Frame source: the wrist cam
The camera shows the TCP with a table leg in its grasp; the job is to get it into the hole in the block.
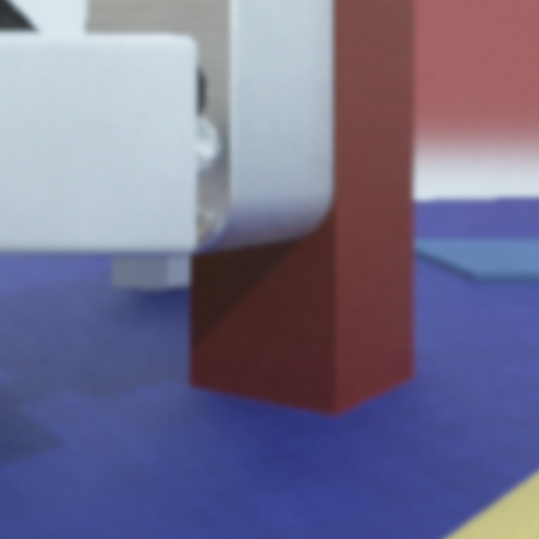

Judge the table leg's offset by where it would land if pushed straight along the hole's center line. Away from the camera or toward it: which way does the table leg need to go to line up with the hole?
away
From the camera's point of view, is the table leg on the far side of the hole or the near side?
The near side
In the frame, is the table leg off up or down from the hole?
down
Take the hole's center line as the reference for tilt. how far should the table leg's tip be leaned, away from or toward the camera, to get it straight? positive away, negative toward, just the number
-7°
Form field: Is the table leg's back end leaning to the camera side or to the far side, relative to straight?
The back end leans 7° to the camera side.
